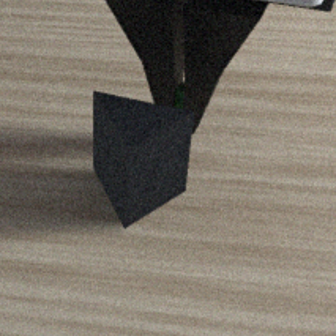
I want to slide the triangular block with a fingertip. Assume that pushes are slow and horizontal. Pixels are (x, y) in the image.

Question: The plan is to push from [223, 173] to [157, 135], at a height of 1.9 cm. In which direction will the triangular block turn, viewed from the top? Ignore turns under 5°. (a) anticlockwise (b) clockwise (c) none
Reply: a
